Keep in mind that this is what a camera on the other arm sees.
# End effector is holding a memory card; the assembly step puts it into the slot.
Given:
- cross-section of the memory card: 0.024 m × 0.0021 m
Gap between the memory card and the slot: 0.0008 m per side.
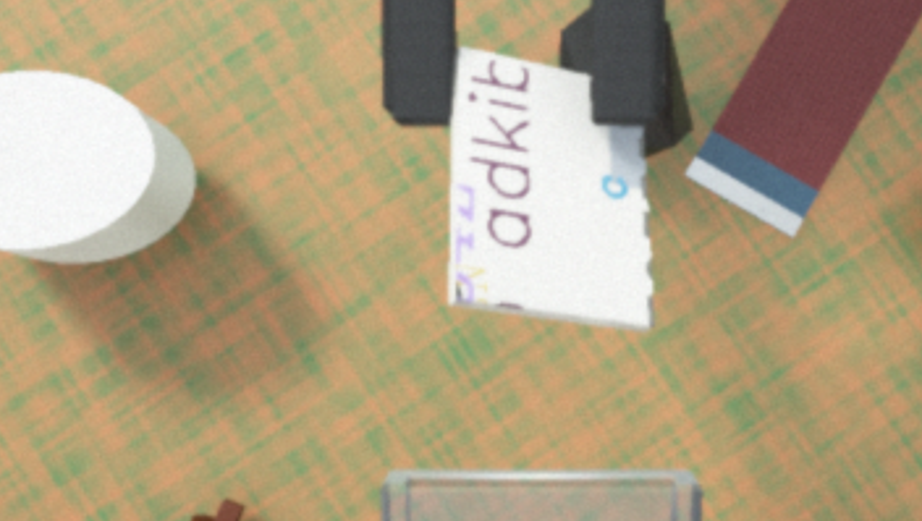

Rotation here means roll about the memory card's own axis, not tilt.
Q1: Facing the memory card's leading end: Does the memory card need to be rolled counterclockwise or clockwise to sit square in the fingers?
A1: Counterclockwise

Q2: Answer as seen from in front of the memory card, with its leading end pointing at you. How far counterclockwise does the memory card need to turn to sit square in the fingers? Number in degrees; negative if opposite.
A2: 22.4
